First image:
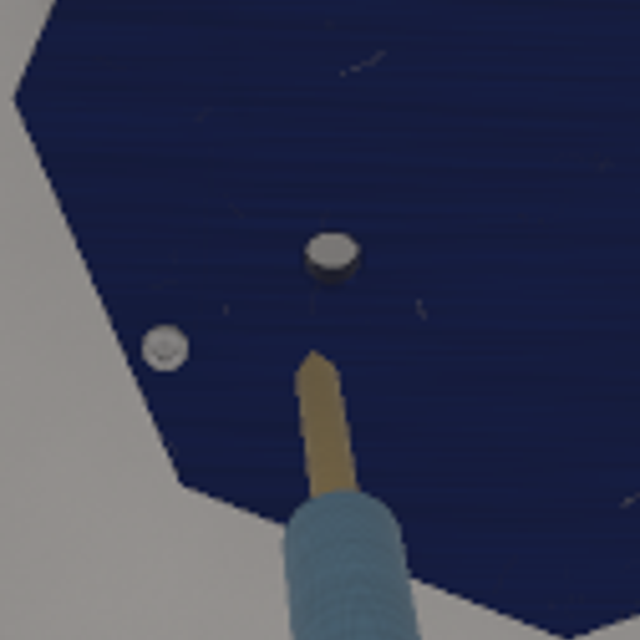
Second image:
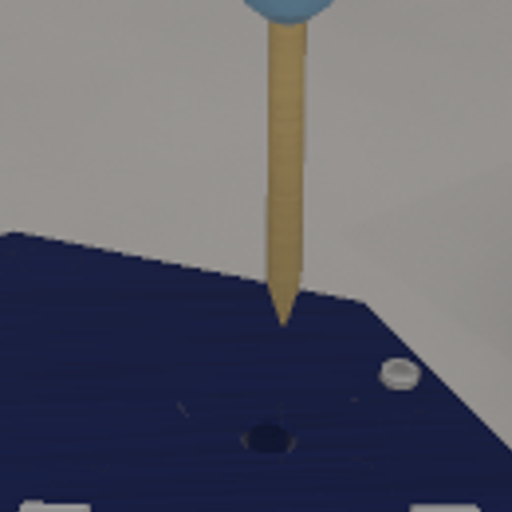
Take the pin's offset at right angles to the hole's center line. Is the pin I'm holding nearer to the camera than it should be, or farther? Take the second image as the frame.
It's farther than it should be.
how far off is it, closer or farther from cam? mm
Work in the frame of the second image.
farther, 5.7 mm
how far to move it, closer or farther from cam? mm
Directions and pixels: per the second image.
closer, 5.7 mm
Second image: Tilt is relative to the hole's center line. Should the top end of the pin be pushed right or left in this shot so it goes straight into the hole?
Right.
